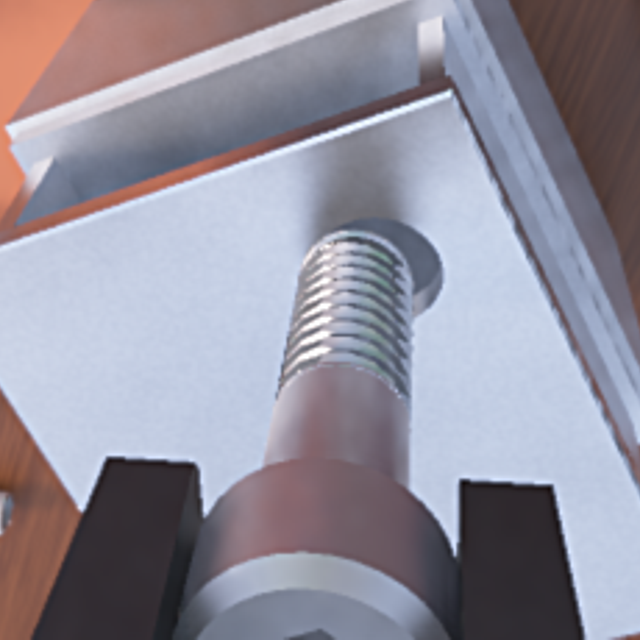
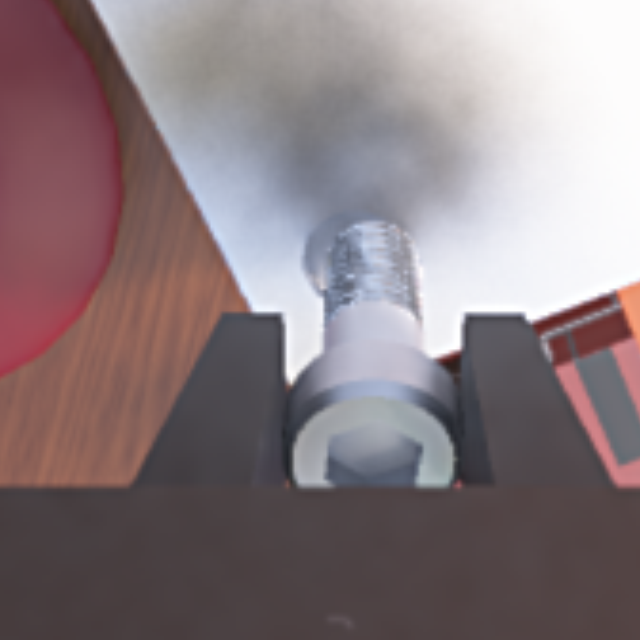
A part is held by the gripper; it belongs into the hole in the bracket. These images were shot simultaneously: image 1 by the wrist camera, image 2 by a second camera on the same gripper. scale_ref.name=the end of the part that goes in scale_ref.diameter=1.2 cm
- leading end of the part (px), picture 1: x=356, y=279
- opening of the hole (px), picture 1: x=378, y=272
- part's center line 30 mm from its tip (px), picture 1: x=328, y=544
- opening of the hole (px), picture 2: x=355, y=261
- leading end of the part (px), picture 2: x=373, y=261
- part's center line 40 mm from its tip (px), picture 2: x=373, y=458
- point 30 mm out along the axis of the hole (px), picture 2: x=352, y=369
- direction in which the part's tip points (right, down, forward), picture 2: [0.00, -0.56, 0.83]
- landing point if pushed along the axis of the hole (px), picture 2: x=373, y=259
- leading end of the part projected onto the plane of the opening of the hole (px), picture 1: x=357, y=273
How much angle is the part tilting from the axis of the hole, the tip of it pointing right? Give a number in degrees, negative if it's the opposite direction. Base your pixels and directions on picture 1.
1
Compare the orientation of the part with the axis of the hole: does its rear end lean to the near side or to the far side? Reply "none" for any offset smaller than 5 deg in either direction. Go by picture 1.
near side
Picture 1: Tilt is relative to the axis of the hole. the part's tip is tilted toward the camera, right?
no
